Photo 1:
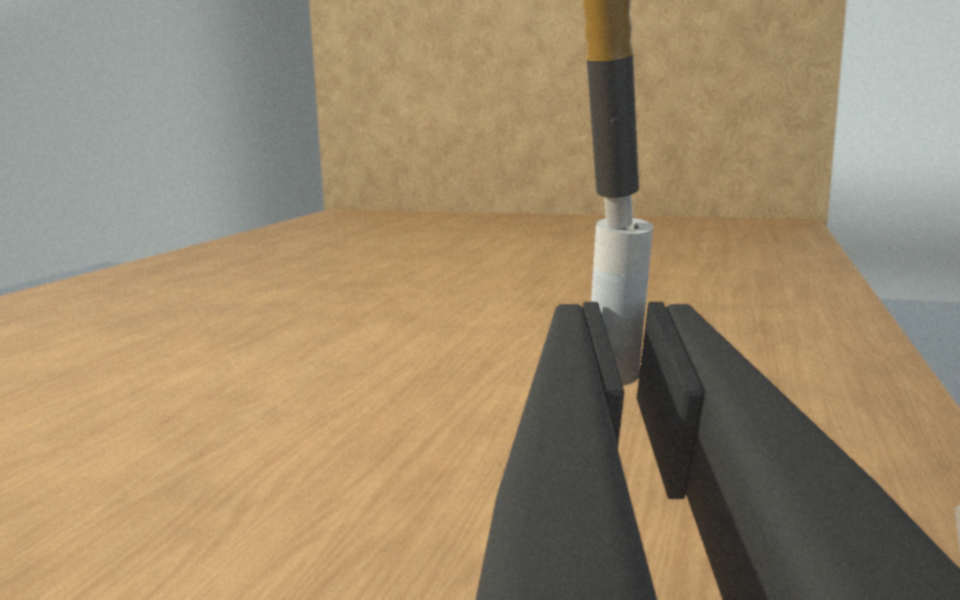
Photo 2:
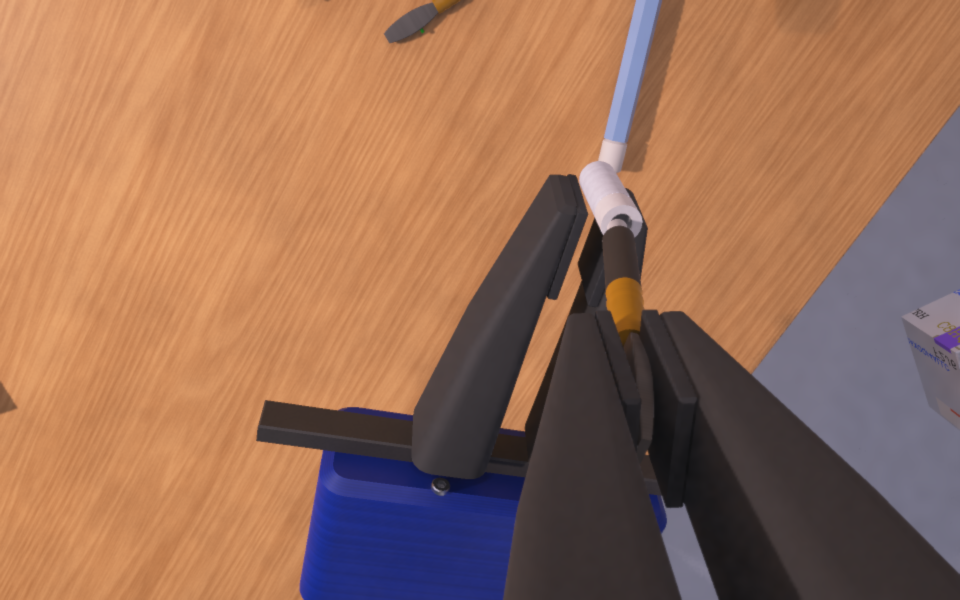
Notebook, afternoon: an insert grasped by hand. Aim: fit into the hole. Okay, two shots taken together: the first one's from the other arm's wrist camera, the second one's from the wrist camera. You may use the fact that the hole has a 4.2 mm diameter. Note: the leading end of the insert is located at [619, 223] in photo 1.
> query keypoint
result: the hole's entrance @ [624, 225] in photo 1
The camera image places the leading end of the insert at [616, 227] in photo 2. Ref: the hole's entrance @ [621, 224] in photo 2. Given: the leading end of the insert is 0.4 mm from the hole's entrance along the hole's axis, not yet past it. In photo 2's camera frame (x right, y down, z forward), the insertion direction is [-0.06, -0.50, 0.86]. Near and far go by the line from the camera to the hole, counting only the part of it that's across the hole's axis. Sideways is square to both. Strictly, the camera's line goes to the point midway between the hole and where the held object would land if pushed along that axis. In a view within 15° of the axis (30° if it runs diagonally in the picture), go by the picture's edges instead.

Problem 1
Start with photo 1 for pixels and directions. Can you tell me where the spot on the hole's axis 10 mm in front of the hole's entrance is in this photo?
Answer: [630, 155]
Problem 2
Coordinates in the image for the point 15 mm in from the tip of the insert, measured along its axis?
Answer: [613, 119]
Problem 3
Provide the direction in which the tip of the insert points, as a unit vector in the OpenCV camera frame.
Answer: [0.14, 0.87, 0.46]
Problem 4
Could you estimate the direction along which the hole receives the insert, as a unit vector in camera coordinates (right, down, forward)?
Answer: [0.00, 0.92, 0.39]
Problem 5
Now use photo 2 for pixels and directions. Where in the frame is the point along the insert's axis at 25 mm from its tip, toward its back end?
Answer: [624, 298]
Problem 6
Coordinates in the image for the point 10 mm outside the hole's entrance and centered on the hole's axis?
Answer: [633, 247]
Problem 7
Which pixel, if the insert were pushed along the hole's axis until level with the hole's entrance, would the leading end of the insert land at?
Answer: [616, 226]
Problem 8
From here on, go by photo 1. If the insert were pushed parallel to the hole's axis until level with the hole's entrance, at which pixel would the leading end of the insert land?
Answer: [619, 226]
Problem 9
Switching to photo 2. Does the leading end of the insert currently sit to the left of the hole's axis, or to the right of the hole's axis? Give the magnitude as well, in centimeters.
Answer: 0.1 cm left
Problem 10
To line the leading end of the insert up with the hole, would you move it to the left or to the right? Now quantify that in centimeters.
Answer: 0.1 cm right
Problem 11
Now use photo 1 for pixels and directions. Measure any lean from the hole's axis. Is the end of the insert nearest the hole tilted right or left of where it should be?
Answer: right
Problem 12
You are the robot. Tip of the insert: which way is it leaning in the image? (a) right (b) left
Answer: a
